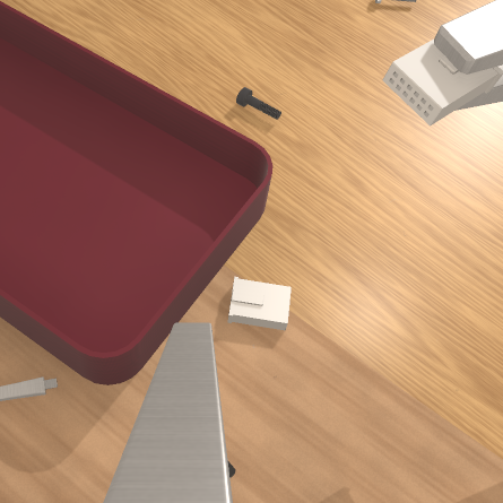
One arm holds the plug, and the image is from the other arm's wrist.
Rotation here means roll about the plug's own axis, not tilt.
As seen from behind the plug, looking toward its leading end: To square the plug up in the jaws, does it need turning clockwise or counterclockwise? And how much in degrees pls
5 degrees clockwise
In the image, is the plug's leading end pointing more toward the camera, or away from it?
Toward
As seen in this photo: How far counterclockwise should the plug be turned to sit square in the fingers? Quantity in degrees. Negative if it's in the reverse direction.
5
